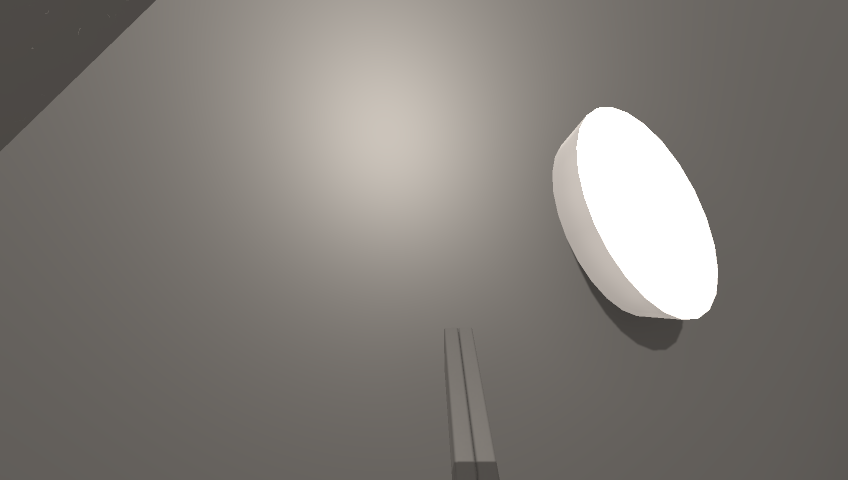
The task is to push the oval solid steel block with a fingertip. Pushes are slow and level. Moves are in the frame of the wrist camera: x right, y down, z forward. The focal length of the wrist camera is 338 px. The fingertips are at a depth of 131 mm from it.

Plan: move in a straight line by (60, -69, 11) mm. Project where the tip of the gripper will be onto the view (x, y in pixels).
(599, 175)

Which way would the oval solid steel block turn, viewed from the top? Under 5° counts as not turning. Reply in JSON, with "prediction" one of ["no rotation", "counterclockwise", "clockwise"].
{"prediction": "clockwise"}
